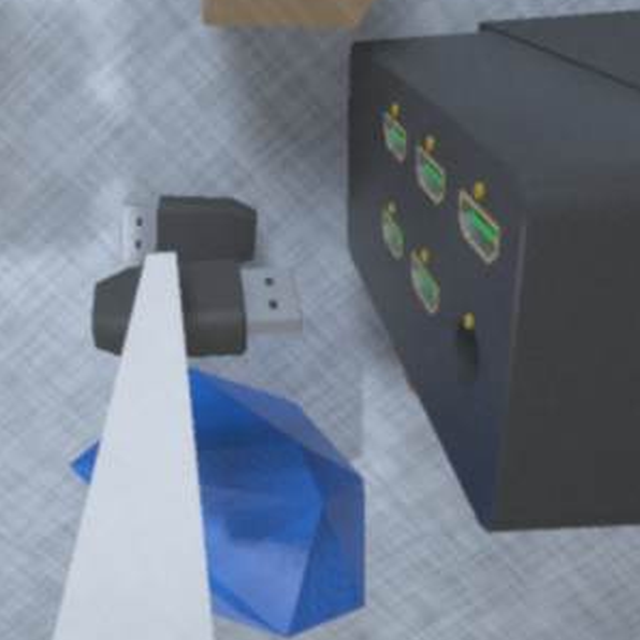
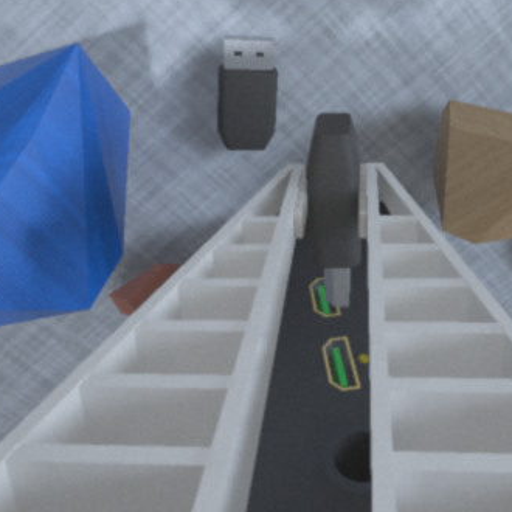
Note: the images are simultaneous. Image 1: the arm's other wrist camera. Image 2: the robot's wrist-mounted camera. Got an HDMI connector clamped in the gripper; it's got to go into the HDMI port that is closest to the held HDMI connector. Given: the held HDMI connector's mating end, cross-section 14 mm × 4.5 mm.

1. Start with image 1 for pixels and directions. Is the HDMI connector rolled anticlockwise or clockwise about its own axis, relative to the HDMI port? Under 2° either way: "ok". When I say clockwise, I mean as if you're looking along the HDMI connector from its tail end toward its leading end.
Clockwise
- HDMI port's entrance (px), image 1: (423, 285)
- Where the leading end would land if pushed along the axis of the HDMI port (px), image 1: (428, 294)
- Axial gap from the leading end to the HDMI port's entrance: 21.5 mm
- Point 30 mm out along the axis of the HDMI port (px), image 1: (244, 296)

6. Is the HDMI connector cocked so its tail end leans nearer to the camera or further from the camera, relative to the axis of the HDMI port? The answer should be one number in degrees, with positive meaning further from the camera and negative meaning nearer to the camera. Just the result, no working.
0
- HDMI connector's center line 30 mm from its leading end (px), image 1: (116, 313)
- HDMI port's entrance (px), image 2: (339, 362)
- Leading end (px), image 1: (297, 302)
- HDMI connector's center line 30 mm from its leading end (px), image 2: (333, 142)
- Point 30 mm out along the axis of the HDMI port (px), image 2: (335, 238)
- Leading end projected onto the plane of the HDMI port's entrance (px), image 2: (341, 373)

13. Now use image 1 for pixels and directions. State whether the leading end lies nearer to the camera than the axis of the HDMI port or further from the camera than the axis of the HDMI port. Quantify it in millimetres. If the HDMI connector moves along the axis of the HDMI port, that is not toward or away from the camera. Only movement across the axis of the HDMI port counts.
Nearer, 2.7 mm

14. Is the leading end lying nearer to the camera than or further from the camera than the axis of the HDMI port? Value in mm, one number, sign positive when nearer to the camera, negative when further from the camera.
2.7
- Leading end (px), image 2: (338, 284)
